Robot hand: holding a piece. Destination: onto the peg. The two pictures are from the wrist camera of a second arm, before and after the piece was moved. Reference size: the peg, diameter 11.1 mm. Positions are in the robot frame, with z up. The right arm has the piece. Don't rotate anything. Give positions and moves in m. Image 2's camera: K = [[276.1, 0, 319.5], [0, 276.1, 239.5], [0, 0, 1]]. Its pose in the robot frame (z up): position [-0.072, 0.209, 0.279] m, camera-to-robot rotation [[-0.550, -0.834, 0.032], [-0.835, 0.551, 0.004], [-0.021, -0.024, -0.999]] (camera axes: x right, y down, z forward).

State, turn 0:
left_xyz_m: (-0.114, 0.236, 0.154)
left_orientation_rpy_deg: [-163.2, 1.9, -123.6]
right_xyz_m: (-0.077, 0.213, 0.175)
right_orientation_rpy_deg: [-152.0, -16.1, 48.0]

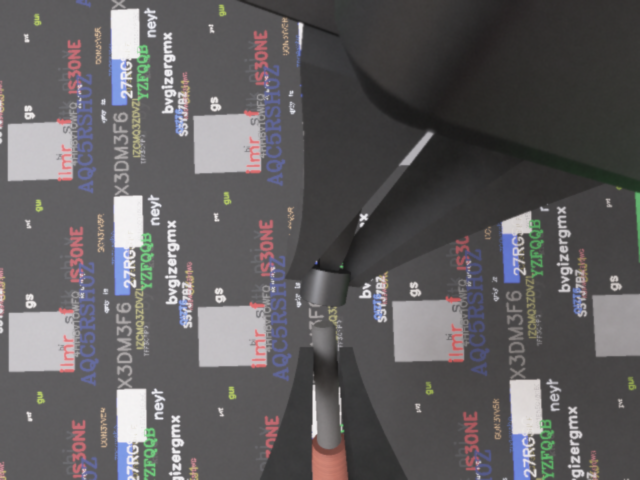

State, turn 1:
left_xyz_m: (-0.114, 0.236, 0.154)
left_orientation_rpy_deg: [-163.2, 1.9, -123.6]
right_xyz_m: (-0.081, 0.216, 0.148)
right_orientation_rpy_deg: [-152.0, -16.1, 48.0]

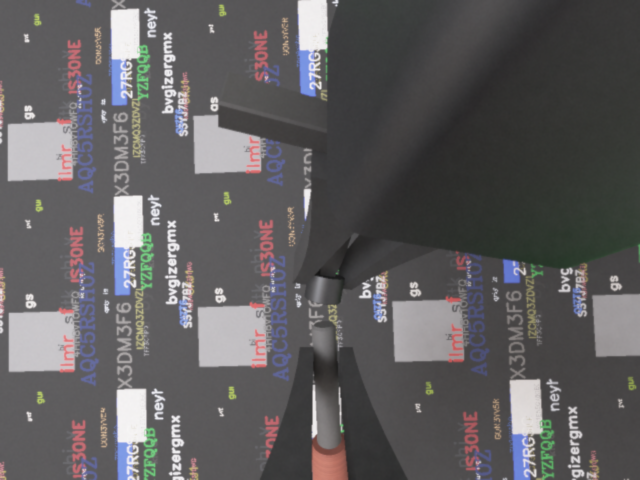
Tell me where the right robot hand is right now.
(-0.081, 0.216, 0.148)

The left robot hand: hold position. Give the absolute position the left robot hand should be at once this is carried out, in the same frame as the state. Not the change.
(-0.114, 0.236, 0.154)
